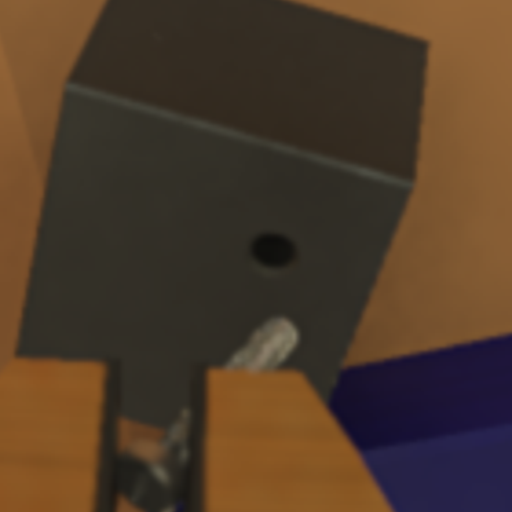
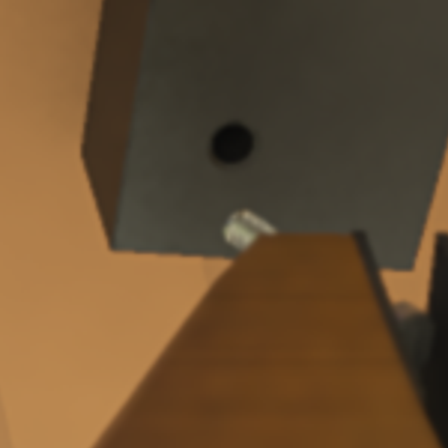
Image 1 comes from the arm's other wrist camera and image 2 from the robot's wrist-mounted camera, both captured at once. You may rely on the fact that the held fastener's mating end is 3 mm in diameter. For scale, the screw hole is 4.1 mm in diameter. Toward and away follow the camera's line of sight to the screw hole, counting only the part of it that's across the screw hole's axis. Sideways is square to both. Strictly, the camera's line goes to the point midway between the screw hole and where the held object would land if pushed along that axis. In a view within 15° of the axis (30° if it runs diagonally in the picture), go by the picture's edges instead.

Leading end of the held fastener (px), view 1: [282, 331]
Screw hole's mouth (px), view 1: [271, 254]
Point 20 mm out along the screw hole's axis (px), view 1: [235, 410]
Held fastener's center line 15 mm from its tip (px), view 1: [187, 437]
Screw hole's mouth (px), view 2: [234, 146]
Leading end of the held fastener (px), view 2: [238, 226]
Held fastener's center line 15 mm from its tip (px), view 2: [353, 309]
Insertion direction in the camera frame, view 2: [-0.17, -0.50, 0.85]
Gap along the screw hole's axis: 12.2 mm
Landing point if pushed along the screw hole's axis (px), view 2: [207, 169]
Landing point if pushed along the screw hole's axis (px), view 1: [301, 241]
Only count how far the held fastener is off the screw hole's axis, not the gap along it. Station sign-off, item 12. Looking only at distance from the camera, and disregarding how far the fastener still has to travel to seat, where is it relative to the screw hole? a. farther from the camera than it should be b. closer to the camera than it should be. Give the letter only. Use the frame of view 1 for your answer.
b
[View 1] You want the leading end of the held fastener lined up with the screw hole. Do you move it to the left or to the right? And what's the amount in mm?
2.3 mm left
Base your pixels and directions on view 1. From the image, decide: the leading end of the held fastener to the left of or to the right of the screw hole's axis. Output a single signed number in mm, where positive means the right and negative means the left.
+2.3
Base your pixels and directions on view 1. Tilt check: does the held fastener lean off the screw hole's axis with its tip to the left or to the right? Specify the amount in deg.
21.1° right
